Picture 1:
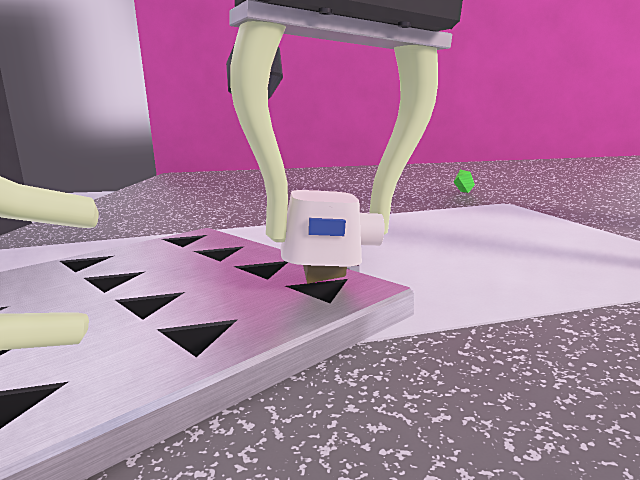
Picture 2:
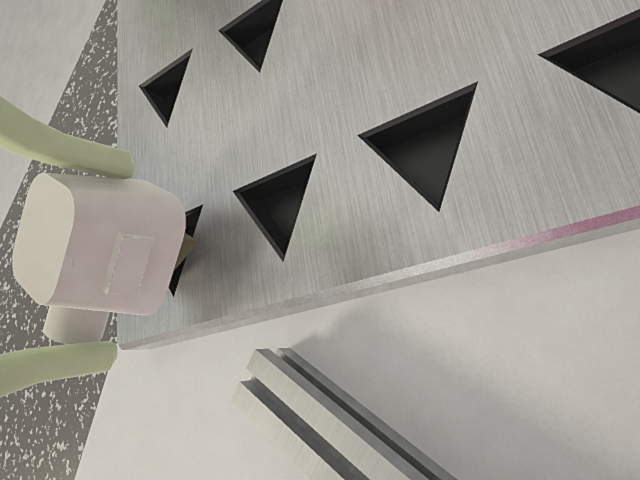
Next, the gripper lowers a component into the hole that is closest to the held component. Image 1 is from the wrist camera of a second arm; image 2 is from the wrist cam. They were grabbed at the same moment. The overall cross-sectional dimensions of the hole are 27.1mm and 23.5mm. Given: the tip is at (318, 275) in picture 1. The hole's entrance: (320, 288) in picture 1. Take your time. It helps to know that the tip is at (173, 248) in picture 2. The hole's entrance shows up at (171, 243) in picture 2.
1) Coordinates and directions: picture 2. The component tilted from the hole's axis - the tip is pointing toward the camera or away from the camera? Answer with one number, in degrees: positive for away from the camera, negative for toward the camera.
-1.9
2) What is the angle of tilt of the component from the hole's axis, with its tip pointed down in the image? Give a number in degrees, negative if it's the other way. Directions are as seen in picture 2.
-5.9
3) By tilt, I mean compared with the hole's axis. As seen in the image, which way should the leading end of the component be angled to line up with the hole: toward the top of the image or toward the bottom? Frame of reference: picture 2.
bottom
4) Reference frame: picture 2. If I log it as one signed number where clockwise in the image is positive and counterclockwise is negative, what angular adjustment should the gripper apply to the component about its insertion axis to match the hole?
-36.8°
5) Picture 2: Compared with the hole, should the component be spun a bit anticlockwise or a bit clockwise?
anticlockwise
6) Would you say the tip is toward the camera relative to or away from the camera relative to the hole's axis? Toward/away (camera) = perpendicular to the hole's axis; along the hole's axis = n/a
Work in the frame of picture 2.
toward
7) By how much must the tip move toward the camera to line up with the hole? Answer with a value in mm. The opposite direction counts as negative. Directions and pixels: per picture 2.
-6.3
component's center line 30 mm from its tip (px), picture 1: (323, 211)
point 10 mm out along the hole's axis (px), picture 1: (319, 267)
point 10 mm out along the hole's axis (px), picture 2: (144, 238)
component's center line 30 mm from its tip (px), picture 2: (70, 239)
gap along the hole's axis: 3.9 mm
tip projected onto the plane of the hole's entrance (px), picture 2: (183, 250)
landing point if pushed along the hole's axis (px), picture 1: (318, 283)
